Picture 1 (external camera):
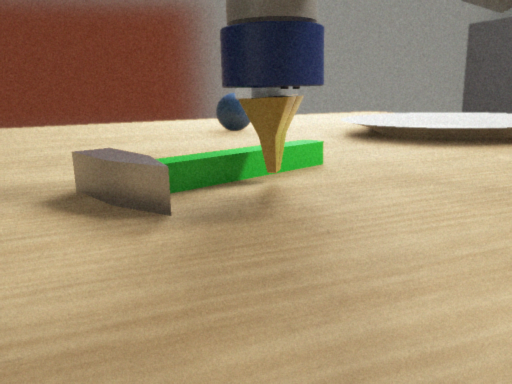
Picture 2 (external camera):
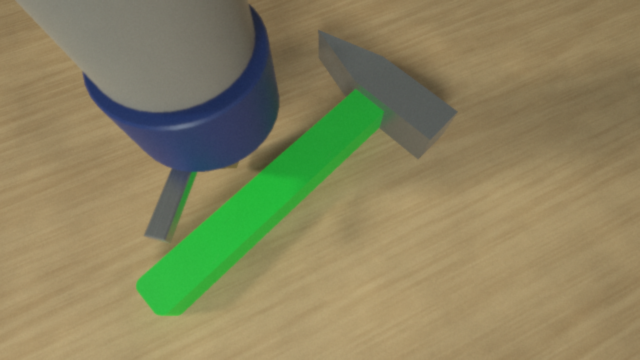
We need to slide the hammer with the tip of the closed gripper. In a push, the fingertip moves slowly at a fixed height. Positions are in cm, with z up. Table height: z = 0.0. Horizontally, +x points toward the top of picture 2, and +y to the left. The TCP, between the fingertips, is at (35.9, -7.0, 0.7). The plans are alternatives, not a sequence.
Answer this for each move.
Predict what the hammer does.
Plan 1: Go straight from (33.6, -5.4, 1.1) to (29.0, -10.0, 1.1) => It slides, and turns counterclockwise by about 25° (seen from above).
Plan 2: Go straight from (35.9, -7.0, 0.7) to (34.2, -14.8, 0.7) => It slides, and turns counterclockwise by about 45° (seen from above).
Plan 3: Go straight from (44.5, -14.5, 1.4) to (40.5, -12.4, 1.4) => It slides, and turns counterclockwise by about 35° (seen from above).
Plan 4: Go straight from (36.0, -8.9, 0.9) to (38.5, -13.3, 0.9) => It slides, and turns counterclockwise by about 15° (seen from above).
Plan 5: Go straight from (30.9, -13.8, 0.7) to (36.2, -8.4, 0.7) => It slides, and turns clockwise by about 30° (seen from above).
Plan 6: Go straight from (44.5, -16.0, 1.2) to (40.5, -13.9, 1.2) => It slides, and turns counterclockwise by about 30° (seen from above).
